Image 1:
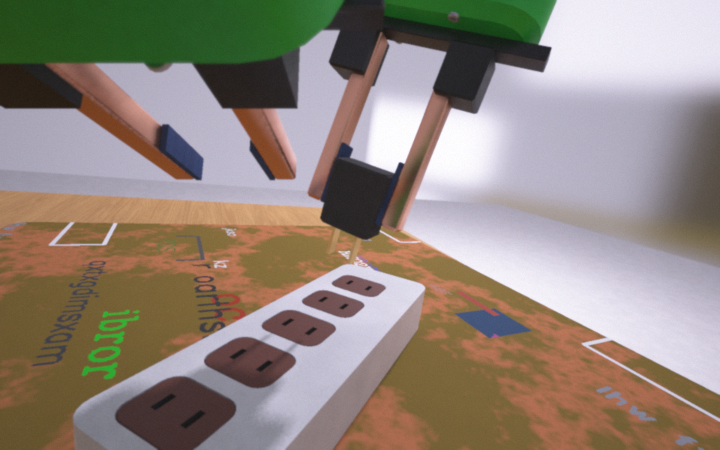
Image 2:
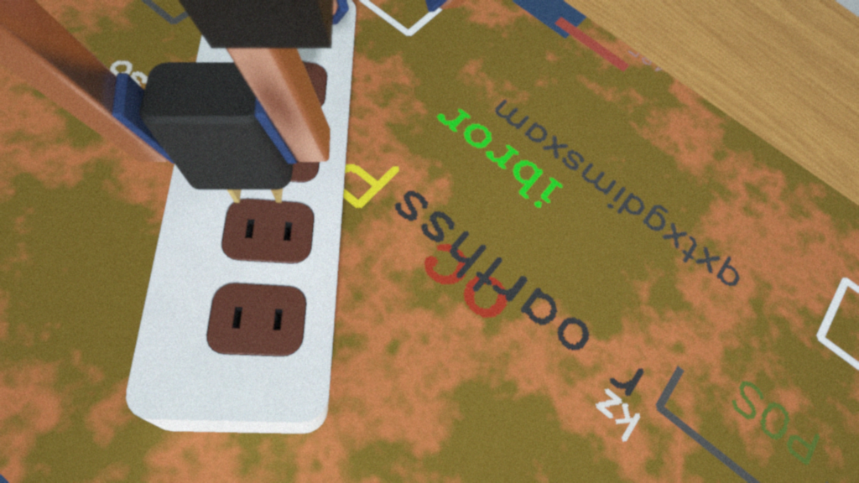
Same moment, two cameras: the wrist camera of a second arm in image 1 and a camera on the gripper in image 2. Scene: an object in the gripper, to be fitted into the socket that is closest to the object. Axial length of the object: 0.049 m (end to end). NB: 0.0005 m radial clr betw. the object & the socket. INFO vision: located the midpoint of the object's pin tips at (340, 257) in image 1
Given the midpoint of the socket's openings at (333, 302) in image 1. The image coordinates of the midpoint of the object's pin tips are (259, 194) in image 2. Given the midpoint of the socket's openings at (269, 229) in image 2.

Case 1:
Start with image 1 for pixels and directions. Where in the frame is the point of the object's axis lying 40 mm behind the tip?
(361, 183)

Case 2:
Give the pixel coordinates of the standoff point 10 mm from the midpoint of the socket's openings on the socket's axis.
(335, 285)

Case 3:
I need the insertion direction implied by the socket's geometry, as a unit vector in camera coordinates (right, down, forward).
[-0.13, 0.96, 0.23]

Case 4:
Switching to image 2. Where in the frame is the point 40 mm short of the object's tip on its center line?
(216, 113)

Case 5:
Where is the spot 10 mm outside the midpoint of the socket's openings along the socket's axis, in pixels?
(266, 217)

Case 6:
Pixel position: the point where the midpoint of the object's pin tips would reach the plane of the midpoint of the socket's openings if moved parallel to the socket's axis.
(266, 229)

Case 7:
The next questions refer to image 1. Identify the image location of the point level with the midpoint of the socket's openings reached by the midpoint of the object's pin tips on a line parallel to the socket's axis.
(334, 303)

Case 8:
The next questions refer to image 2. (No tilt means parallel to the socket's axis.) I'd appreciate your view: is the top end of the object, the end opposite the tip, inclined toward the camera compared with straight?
No

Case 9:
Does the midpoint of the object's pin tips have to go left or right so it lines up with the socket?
right

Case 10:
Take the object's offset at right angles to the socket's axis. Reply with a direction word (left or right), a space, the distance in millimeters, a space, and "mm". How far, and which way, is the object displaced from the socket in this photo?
left 1 mm

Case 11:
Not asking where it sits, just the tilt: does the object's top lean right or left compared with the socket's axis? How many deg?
left, 9°

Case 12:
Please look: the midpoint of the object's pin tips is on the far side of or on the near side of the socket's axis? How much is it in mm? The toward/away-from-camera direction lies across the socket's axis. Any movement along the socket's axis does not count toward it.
0 mm
